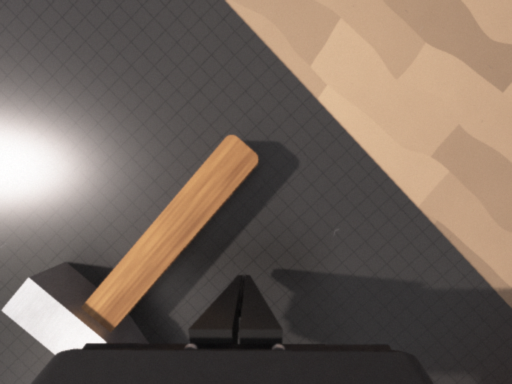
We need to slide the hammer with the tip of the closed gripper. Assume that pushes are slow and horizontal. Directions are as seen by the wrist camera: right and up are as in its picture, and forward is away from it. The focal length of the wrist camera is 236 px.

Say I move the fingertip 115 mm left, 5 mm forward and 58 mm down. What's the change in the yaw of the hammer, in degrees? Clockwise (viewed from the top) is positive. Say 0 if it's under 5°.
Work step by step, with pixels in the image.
The push goes from [244, 278] to [69, 363].
In the image, it goes mostly left.
The center of mass is at [93, 317].
The push's line passes below the center of mass.
Pushing left, below the center of mass, turns it clockwise.
Answer: 52

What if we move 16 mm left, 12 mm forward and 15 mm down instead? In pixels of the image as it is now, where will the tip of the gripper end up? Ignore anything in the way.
[222, 293]

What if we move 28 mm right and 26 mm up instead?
[288, 236]

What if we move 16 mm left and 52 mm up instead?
[219, 196]

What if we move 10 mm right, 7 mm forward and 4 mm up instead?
[259, 268]
